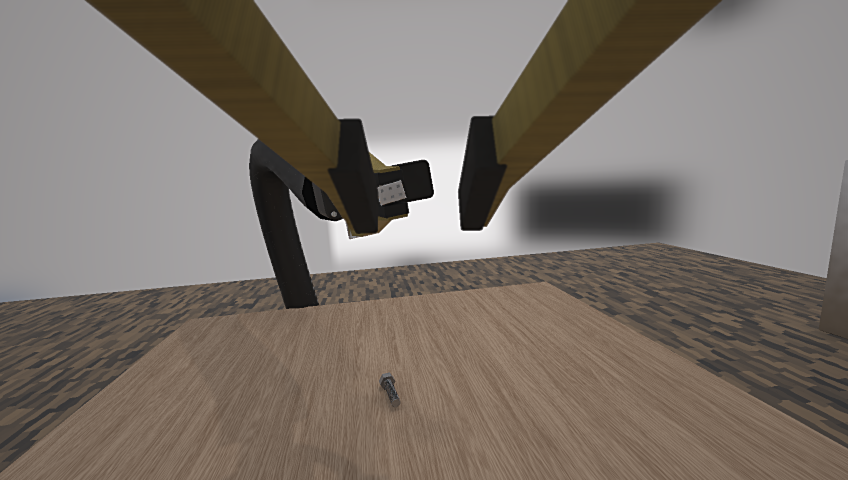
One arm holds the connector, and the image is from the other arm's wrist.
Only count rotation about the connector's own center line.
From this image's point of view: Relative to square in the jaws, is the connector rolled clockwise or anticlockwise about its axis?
anticlockwise
